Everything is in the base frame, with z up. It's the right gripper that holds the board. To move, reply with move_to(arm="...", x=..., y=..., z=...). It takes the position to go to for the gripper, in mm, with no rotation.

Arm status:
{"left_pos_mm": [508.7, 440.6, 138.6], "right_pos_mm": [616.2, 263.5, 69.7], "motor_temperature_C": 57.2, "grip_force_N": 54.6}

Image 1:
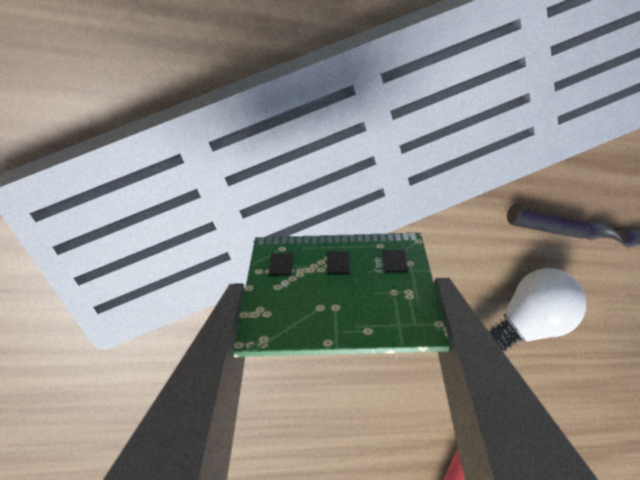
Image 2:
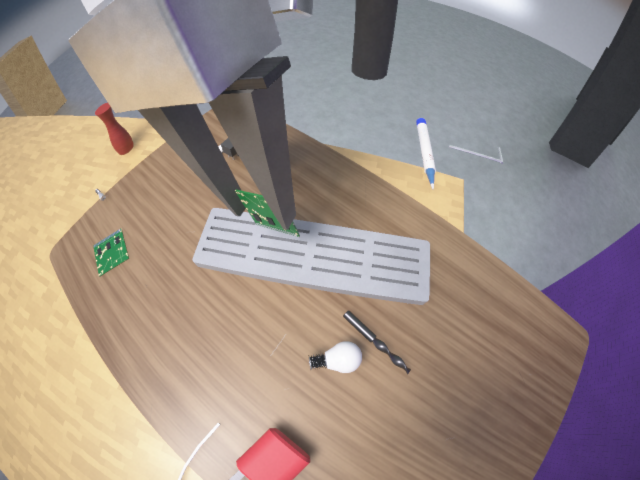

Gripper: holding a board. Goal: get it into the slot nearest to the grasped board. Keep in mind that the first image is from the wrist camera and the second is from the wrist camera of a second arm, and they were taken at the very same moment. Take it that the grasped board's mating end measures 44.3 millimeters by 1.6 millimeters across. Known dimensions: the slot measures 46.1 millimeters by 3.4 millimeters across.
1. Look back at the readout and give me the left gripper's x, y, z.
[508.7, 440.6, 138.6]
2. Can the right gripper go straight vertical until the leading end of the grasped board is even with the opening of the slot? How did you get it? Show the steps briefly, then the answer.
Now at [616.2, 263.5, 69.7]
Move by [0.0, 0.0, -35.5]
x: 616.2 + 0.0 = 616.2
y: 263.5 + 0.0 = 263.5
z: 69.7 - 35.5 = 34.2
Answer: move_to(arm="right", x=616.2, y=263.5, z=34.2)
